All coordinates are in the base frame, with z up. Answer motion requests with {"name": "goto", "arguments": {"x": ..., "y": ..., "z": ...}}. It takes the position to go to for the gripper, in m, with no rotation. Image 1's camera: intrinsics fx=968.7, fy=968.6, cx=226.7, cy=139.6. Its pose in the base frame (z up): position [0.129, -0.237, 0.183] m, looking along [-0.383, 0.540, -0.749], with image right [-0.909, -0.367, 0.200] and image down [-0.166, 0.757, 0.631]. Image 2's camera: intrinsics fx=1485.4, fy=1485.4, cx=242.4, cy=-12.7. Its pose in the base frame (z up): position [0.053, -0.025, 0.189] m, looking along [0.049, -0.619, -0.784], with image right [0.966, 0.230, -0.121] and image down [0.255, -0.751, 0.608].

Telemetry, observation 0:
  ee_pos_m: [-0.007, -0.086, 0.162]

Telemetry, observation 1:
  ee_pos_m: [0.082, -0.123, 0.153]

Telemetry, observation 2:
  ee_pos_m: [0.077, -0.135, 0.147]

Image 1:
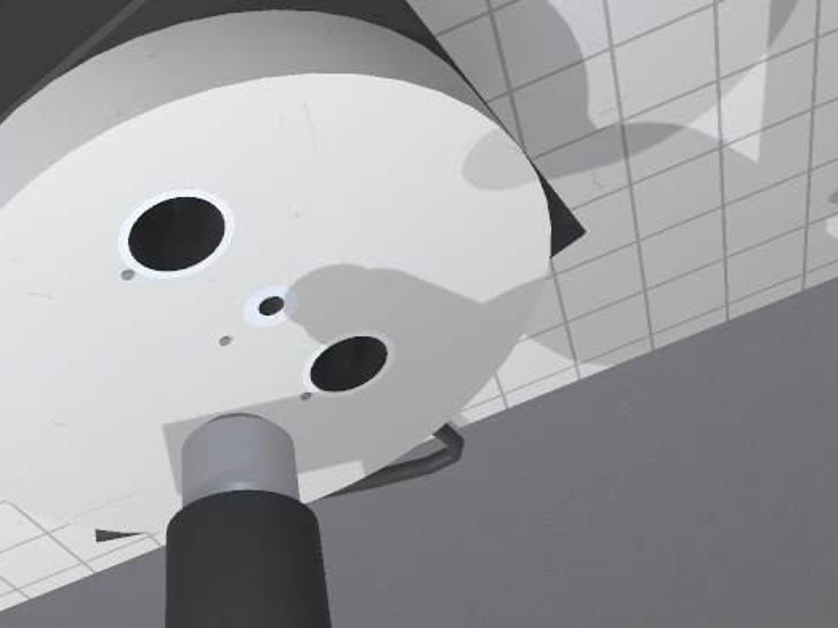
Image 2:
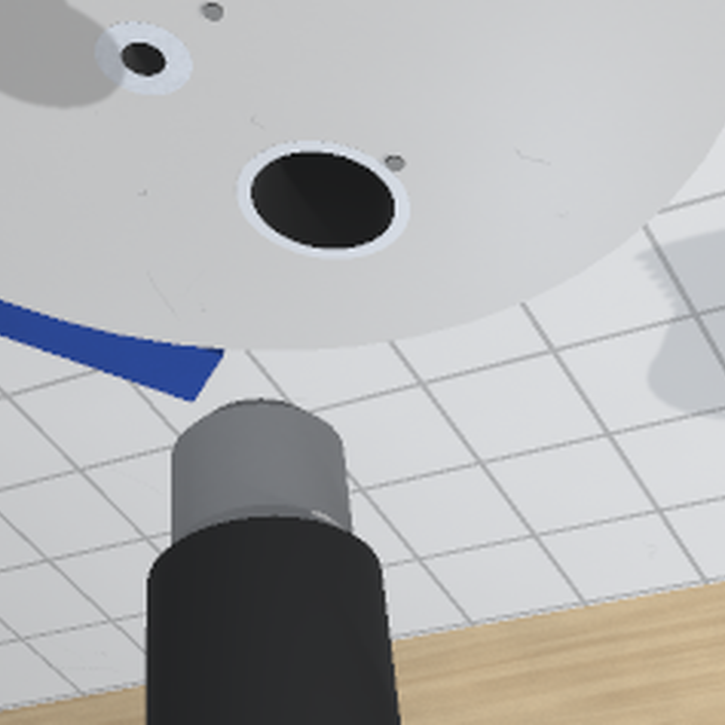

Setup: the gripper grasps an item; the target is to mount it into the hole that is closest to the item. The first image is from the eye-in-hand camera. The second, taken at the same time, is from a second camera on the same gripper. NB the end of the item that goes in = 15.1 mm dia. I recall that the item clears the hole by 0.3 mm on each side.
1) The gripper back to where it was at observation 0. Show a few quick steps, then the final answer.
Now at [0.077, -0.135, 0.147]
Move by [-0.084, 0.049, 0.015]
x: 0.077 - 0.084 = -0.007
y: -0.135 + 0.049 = -0.086
z: 0.147 + 0.015 = 0.162
Answer: {"name": "goto", "arguments": {"x": -0.007, "y": -0.086, "z": 0.162}}
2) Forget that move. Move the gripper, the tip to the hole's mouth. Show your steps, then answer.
Now at [0.077, -0.135, 0.147]
Move by [0.004, -0.004, -0.034]
x: 0.077 + 0.004 = 0.081
y: -0.135 - 0.004 = -0.139
z: 0.147 - 0.034 = 0.113
Answer: {"name": "goto", "arguments": {"x": 0.081, "y": -0.139, "z": 0.113}}
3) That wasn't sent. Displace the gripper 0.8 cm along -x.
{"name": "goto", "arguments": {"x": 0.069, "y": -0.135, "z": 0.147}}
